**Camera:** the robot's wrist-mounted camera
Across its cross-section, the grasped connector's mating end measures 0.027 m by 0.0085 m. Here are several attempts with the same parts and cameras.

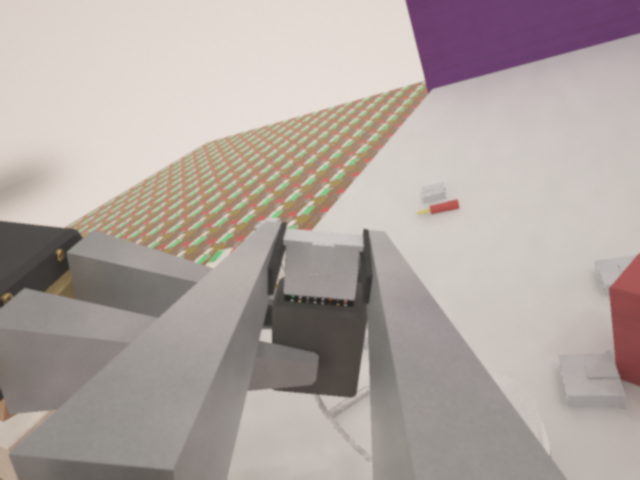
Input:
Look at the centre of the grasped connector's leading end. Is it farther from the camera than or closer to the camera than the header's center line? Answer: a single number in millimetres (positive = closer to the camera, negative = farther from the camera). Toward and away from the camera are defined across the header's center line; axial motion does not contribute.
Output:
0.0

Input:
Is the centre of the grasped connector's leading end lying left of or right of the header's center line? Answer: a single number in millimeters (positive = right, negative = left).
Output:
0.0

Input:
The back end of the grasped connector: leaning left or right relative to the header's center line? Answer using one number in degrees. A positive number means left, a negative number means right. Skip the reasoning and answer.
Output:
0

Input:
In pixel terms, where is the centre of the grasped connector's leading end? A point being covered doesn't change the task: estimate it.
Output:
(319, 291)

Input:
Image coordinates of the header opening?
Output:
(319, 297)

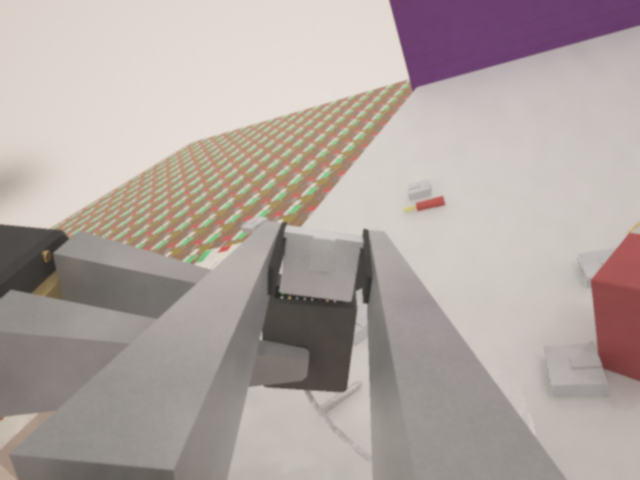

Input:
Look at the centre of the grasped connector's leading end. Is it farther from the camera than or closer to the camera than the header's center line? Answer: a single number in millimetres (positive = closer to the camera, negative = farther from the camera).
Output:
5.5

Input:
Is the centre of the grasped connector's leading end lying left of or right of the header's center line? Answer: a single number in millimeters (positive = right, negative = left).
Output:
2.6

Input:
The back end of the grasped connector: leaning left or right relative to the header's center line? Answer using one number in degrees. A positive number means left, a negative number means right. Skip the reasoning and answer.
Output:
-4

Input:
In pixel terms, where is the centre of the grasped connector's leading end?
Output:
(315, 292)

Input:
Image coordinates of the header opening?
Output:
(308, 293)

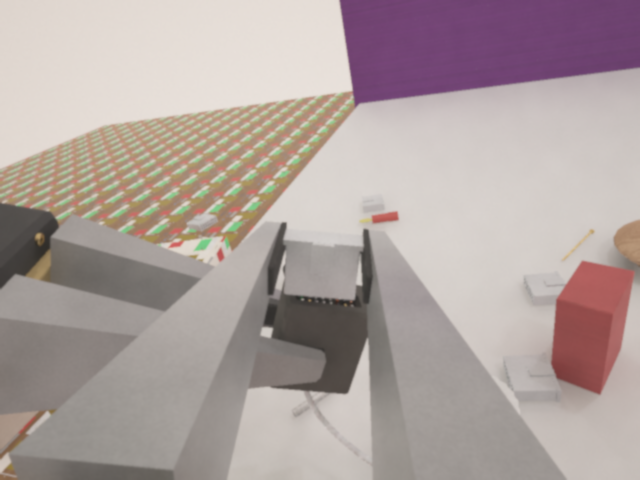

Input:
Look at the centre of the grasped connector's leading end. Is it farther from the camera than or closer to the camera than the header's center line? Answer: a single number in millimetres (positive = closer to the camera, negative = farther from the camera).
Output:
6.4

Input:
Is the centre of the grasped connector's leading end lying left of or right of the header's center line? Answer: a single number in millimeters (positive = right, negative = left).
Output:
-3.9

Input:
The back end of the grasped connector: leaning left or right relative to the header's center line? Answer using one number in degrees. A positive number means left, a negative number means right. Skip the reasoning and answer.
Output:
9

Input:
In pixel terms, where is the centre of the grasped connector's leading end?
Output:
(319, 291)

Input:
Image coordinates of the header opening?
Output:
(328, 297)

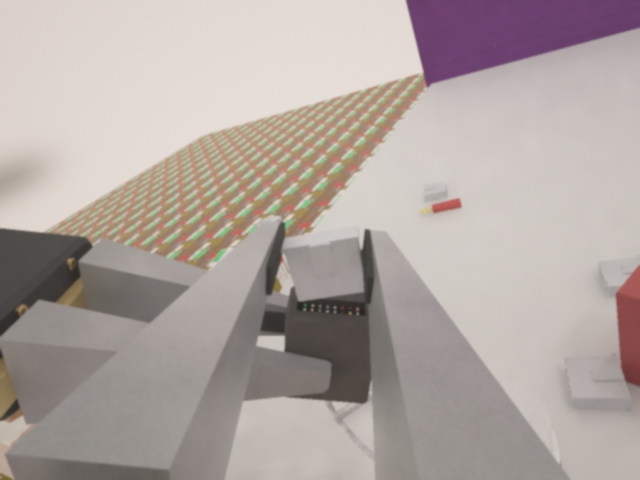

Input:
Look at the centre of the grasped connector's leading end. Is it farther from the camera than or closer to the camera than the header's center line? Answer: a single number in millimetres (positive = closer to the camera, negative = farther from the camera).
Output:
-0.1

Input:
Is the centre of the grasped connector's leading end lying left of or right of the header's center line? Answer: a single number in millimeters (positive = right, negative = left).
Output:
0.0

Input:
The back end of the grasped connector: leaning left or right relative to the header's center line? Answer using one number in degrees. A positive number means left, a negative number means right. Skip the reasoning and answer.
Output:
16

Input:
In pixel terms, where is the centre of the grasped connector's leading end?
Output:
(332, 290)

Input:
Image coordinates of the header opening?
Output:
(331, 306)
